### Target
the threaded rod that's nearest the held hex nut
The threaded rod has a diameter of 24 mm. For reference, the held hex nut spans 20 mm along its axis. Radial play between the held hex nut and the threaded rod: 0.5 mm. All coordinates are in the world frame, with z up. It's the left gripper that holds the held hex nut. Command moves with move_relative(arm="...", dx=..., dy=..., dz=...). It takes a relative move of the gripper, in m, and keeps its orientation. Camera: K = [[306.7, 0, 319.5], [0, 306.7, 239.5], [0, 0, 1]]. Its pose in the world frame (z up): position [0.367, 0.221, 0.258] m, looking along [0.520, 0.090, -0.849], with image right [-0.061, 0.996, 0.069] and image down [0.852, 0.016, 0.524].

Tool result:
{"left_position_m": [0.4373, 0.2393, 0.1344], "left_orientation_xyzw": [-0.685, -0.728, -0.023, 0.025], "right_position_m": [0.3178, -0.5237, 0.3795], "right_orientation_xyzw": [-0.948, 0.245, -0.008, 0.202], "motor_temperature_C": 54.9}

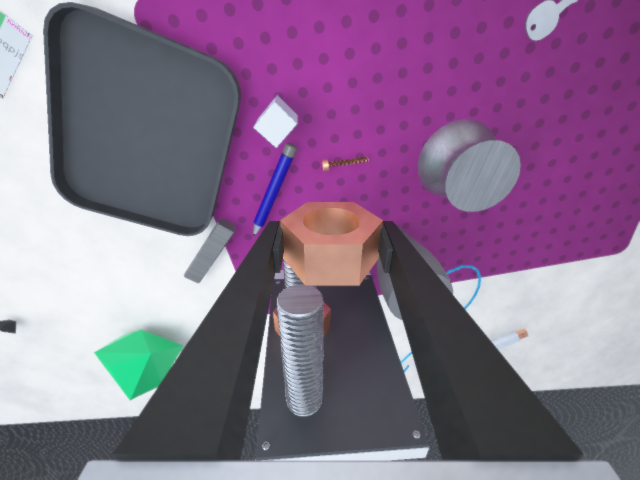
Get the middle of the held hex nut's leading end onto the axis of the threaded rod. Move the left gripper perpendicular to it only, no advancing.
move_relative(arm="left", dx=0.0009, dy=-0.0151, dz=0.0016)

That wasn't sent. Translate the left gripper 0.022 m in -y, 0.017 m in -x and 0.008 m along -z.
move_relative(arm="left", dx=-0.0170, dy=-0.0220, dz=-0.0080)

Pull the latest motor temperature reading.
54.9 C
